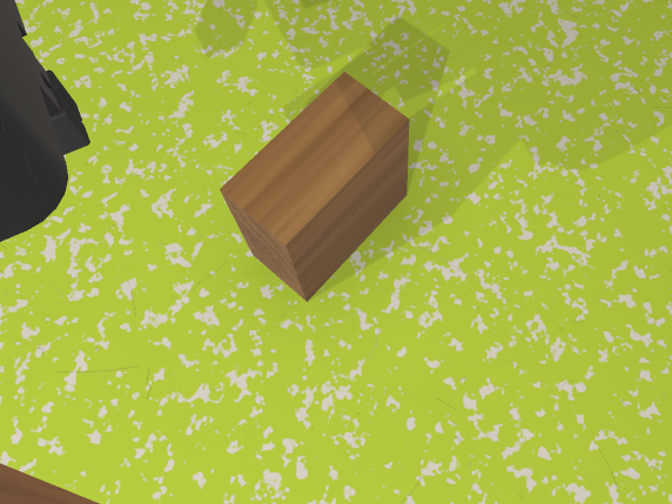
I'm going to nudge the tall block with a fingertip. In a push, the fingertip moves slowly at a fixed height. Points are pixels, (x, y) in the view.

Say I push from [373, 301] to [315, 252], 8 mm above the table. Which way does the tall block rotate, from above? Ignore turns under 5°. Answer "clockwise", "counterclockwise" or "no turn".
clockwise
